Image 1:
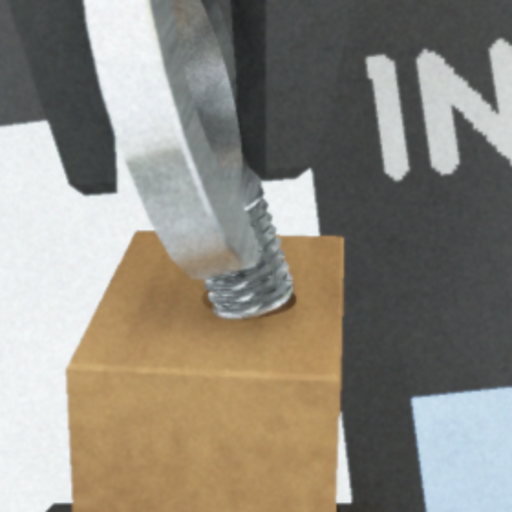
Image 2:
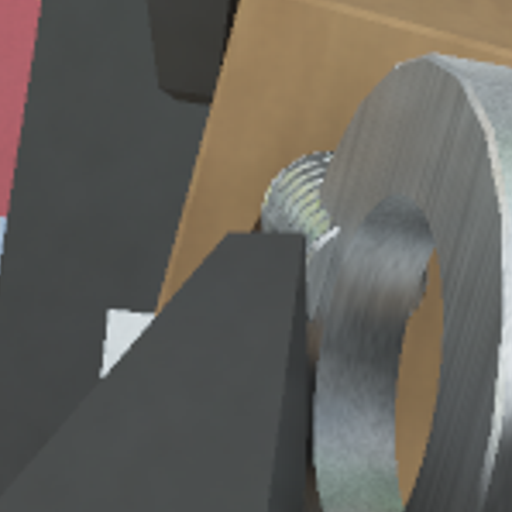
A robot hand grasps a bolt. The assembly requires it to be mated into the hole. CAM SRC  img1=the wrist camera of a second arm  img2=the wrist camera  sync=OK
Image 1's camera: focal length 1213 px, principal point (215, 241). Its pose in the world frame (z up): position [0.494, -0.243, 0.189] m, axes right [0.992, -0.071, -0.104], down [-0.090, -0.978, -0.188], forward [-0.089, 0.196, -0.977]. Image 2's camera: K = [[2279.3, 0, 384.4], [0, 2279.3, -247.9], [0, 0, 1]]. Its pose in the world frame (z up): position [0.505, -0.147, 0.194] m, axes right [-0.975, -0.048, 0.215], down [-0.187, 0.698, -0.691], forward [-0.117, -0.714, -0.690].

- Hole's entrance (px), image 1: (249, 298)
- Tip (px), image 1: (254, 300)
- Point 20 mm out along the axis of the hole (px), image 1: (250, 94)
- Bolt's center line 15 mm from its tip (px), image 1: (205, 152)
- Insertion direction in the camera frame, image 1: [0.00, 0.94, 0.34]
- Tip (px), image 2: (321, 208)
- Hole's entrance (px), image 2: (320, 256)
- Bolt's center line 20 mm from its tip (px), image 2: (410, 364)
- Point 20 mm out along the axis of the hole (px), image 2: (295, 419)
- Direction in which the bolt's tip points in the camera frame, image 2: [-0.26, -0.22, 0.94]
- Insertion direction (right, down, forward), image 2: [0.04, -0.22, 0.97]
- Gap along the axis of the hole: 1.4 mm
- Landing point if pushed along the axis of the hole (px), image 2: (323, 198)
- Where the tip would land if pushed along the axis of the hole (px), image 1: (254, 314)

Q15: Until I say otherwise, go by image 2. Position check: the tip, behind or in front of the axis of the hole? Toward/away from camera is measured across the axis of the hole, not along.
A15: In front

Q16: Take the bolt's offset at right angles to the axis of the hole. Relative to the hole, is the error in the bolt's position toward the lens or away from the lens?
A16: Toward the lens
